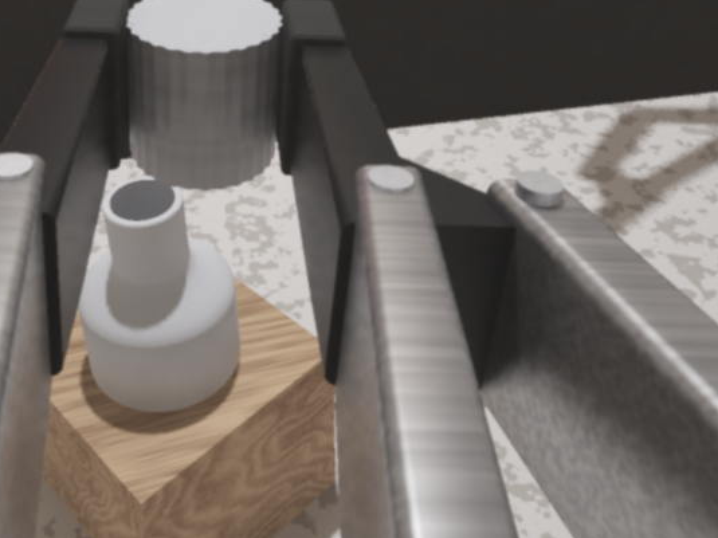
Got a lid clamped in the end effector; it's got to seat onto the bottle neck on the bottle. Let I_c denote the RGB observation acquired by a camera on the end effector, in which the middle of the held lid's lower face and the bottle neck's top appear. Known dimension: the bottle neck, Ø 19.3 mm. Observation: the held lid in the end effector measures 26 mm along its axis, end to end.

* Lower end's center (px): [202, 148]
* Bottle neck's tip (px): [142, 199]
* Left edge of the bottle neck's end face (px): [101, 205]
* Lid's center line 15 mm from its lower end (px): [203, 74]
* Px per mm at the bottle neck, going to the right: 4.2
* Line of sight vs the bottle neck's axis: 53 deg
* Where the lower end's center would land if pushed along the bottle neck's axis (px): [219, 304]

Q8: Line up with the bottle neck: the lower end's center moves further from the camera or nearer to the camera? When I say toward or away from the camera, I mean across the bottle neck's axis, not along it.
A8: Further

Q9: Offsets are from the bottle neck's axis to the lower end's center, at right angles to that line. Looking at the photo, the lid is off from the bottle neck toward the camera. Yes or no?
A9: Yes

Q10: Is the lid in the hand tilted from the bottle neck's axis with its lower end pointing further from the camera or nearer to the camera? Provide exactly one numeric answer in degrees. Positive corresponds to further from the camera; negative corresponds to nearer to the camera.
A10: -1

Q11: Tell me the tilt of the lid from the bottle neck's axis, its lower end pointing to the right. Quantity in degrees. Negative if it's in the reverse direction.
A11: -6

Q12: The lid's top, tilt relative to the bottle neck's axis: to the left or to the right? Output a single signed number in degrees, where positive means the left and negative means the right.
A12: -6
